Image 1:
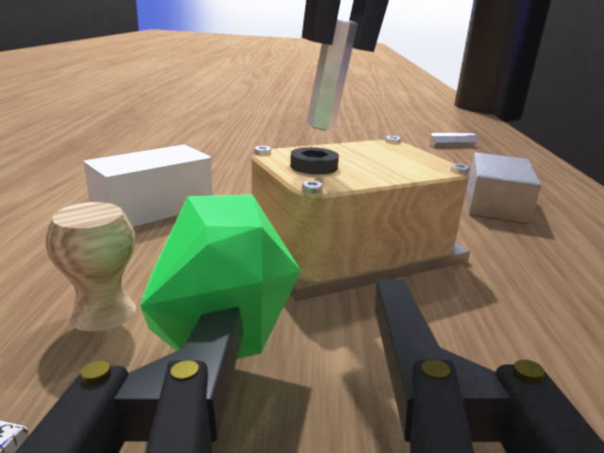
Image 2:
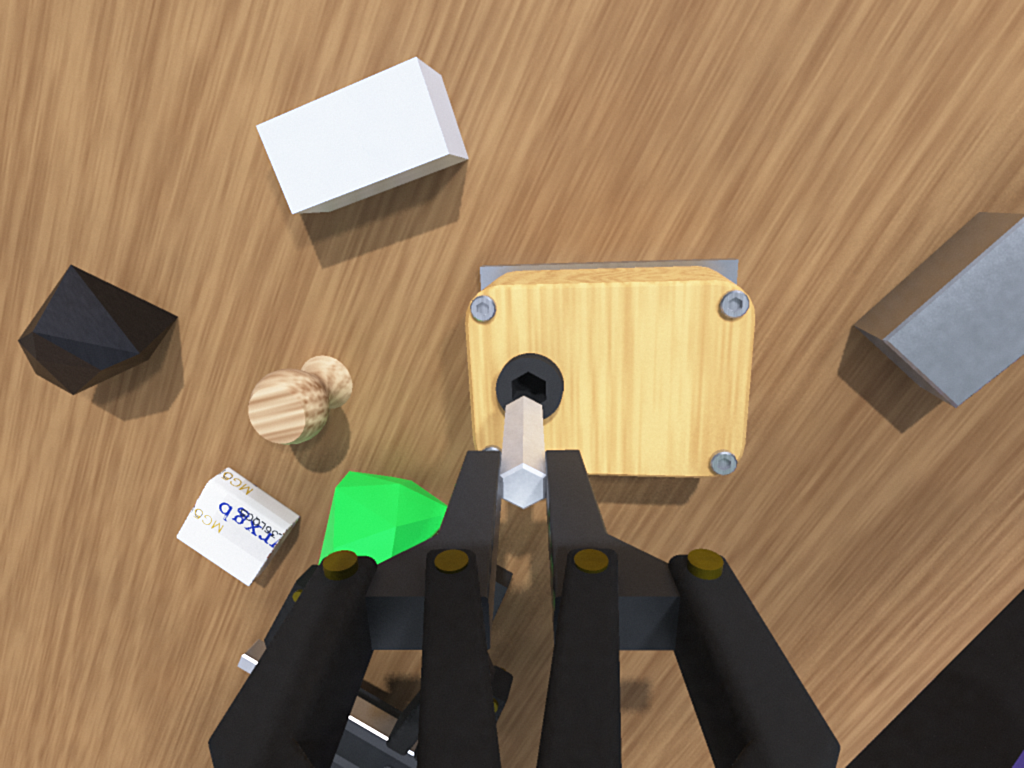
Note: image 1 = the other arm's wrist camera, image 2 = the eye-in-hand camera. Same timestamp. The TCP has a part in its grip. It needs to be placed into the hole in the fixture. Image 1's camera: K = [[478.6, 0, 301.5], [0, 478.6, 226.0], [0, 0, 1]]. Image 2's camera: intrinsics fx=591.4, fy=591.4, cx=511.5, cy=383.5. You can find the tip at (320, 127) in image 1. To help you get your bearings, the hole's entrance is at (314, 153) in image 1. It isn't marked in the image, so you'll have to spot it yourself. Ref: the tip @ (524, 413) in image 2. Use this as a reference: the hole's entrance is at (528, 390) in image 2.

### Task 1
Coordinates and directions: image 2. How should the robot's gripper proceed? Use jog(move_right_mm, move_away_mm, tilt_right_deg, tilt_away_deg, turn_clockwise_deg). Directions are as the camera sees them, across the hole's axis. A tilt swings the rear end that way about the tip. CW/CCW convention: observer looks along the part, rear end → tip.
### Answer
jog(-0.9, -2.5, -8, -1, -2)
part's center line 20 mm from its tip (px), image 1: (332, 66)
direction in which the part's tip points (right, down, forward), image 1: [-0.19, 0.89, 0.42]
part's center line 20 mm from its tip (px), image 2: (523, 452)
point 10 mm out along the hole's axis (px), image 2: (523, 403)
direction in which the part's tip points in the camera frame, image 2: [0.02, -0.36, 0.93]
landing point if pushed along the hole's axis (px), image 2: (529, 400)
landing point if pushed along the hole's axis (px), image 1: (318, 155)
